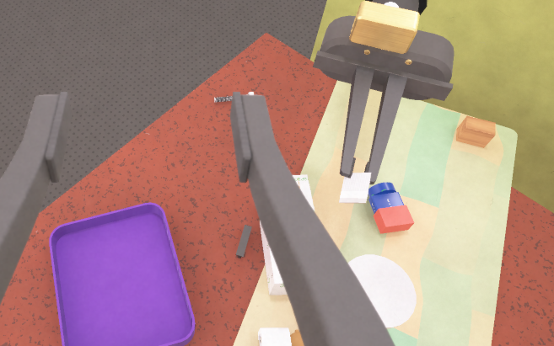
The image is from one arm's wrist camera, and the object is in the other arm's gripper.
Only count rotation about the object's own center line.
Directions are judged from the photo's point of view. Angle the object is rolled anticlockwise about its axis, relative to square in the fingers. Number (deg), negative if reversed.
32

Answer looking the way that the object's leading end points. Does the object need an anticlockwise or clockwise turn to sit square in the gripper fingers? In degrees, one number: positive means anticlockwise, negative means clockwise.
32

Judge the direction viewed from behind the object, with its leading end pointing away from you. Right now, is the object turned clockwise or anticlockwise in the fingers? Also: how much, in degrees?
clockwise, 32°

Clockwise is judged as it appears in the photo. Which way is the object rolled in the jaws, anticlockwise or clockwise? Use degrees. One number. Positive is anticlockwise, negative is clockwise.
32
